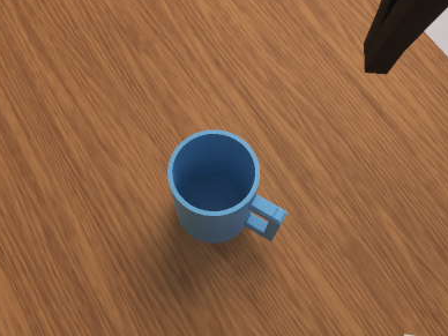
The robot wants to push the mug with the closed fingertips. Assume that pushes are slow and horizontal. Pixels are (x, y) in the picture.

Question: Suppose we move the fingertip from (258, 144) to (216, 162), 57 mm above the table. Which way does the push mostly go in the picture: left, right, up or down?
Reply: left

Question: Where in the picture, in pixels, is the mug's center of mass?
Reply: (220, 196)

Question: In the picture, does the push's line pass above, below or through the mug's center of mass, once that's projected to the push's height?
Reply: Above it

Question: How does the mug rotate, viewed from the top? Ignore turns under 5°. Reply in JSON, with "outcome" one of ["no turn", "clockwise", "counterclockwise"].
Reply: {"outcome": "counterclockwise"}
